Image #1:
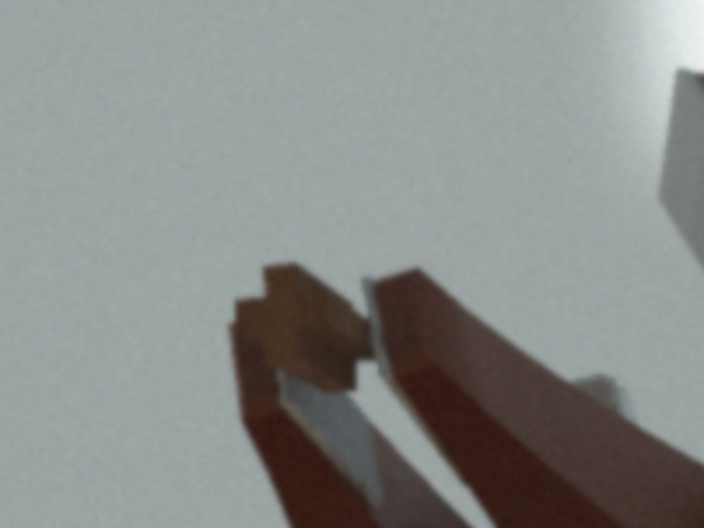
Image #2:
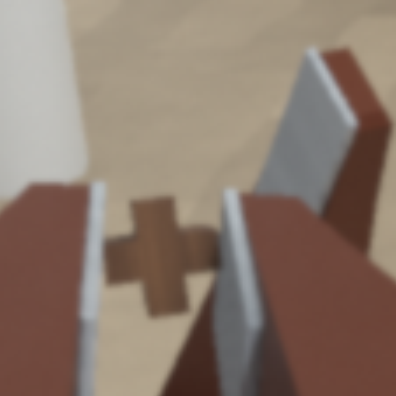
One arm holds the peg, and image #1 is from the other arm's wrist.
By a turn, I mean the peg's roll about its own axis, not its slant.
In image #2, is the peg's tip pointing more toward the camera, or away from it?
Away
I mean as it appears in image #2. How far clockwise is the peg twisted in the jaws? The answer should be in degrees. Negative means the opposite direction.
-11
